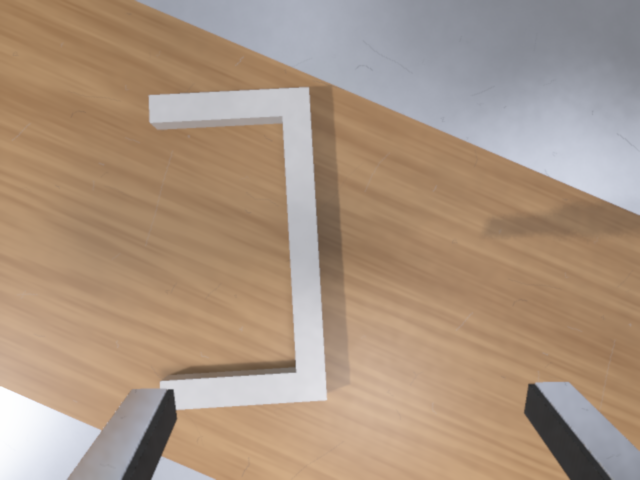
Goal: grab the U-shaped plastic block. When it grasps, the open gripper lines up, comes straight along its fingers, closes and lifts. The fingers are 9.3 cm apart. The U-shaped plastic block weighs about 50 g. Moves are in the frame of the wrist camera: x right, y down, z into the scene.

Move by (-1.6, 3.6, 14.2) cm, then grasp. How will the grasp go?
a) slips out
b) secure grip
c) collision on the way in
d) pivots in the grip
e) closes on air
c

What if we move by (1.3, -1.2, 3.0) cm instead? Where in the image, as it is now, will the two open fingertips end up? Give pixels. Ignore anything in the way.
(245, 333) and (523, 329)

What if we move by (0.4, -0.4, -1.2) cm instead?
(175, 405) and (564, 398)

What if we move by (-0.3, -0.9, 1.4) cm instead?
(180, 354) and (491, 350)
